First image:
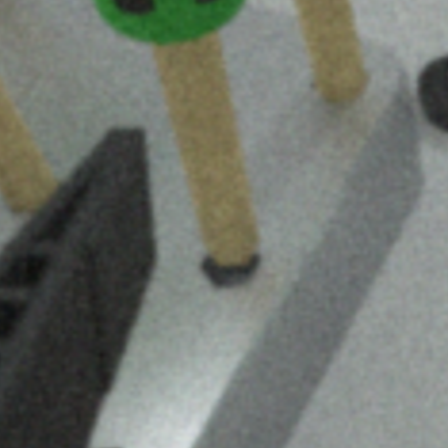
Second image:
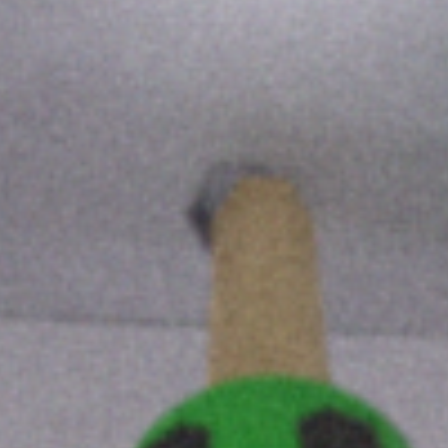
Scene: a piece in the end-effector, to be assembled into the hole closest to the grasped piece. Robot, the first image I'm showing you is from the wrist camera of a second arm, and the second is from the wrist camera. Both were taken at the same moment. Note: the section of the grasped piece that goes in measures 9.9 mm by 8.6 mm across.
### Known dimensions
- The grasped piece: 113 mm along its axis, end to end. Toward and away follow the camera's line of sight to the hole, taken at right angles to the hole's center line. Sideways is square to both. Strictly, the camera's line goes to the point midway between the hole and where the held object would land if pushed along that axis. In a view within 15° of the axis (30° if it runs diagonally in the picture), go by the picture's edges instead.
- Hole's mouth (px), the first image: (231, 263)
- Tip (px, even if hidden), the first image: (232, 245)
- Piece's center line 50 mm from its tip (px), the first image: (192, 70)
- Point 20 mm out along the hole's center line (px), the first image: (206, 202)
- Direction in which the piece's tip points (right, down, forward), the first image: [0.00, 0.55, 0.83]
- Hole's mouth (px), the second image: (242, 215)
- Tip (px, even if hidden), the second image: (263, 219)
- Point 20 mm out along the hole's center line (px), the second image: (234, 263)
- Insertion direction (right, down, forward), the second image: [0.05, -0.46, 0.89]
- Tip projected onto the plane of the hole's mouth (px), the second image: (264, 214)
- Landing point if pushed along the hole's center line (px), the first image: (235, 252)

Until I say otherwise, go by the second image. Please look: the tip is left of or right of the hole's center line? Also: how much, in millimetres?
Right, 2 mm

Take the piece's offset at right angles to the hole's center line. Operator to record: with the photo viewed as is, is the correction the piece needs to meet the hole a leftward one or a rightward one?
Leftward

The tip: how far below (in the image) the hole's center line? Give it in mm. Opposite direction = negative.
0

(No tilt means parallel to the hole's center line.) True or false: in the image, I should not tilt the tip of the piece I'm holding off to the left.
True

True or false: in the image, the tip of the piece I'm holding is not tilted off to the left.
False

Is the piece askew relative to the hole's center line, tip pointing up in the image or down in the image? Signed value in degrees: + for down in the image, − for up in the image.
-4

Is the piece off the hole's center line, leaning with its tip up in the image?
Yes
